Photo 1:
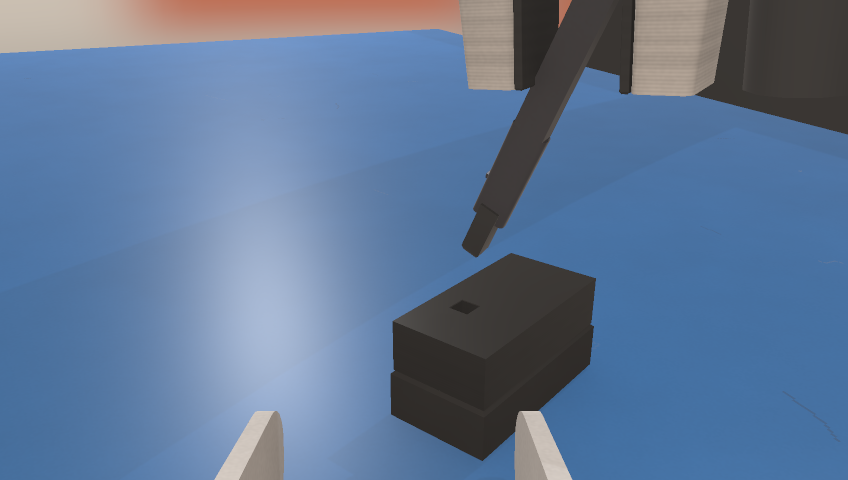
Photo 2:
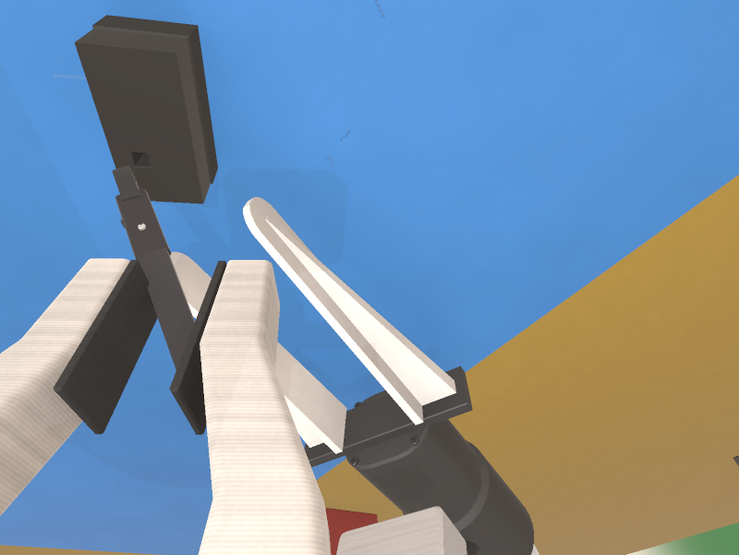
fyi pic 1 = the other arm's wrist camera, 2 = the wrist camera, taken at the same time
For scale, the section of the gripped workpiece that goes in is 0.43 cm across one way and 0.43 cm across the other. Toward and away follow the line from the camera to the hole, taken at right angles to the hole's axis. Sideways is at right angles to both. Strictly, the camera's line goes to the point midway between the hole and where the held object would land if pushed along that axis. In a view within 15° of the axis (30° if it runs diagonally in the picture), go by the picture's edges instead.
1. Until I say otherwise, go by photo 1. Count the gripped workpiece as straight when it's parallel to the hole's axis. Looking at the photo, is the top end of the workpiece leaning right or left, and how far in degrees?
Right, 18°

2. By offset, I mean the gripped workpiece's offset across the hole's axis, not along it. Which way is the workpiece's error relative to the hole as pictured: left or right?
Right

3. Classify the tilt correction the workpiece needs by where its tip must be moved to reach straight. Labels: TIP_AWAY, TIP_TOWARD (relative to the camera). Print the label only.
TIP_TOWARD

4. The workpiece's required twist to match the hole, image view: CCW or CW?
CW

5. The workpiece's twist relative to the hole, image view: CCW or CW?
CCW

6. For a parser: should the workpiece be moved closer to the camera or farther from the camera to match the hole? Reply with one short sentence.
It should be moved closer to the camera.
